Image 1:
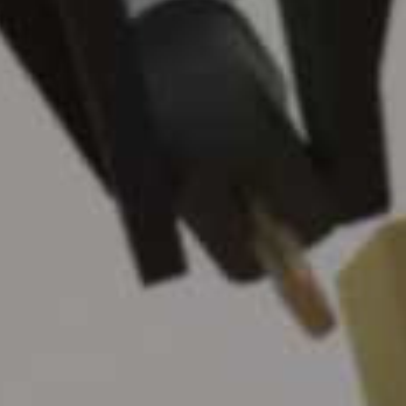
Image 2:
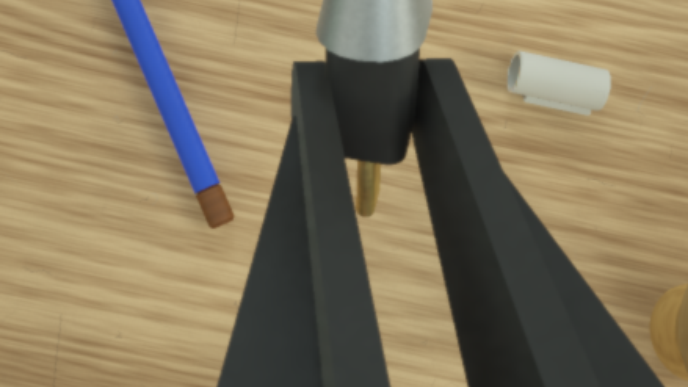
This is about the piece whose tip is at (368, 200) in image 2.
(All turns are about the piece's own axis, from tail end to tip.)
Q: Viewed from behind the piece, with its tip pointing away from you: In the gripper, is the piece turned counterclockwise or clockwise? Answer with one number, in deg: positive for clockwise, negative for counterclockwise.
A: 18.6

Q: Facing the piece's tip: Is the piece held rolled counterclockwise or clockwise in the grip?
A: Counterclockwise

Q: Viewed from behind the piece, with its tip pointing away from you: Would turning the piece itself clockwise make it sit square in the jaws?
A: No
